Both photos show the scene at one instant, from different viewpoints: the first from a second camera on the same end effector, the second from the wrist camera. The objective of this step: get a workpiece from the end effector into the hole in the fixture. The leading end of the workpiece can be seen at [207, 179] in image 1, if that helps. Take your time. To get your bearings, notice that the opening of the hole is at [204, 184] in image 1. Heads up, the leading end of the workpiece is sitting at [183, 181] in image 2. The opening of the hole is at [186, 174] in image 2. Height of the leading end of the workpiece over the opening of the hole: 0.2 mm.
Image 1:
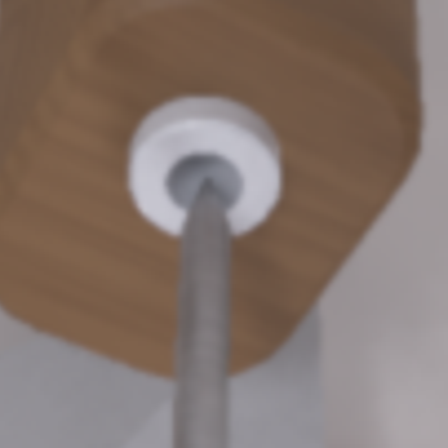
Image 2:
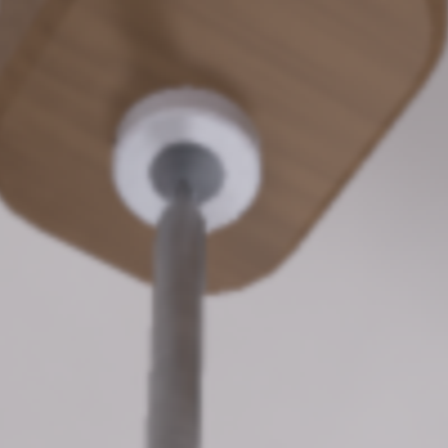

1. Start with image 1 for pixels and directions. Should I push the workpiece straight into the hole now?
Yes. It's lined up and straight, so guide it straight in.
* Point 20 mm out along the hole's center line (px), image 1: [199, 367]
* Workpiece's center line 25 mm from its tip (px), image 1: [201, 412]
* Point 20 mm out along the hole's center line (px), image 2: [180, 335]
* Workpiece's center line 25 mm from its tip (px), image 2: [175, 386]
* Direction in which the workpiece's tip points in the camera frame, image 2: [0.00, -0.77, 0.64]
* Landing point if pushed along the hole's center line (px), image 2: [183, 180]
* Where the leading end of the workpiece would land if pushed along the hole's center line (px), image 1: [207, 178]
